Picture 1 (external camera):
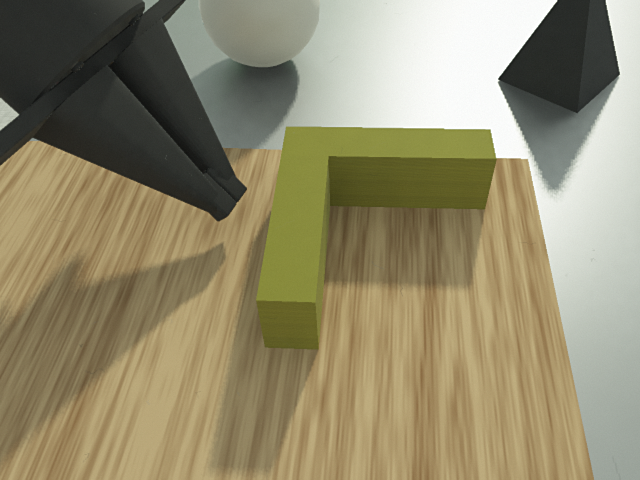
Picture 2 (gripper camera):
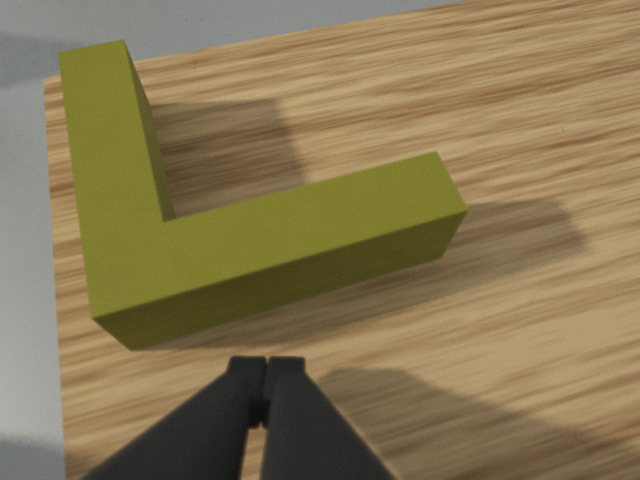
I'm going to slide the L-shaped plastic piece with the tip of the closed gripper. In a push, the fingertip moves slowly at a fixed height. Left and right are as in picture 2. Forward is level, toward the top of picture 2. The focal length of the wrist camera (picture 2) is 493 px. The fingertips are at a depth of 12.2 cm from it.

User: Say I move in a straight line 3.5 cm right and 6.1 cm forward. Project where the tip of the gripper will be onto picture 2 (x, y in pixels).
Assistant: [390, 168]

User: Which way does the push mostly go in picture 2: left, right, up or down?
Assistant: up

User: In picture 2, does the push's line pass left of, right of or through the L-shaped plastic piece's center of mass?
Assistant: Right of it

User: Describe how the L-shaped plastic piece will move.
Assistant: It slides, and turns counterclockwise by about 25° (seen from above).

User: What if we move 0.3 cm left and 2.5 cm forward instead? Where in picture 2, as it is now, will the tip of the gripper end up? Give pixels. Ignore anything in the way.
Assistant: [261, 276]
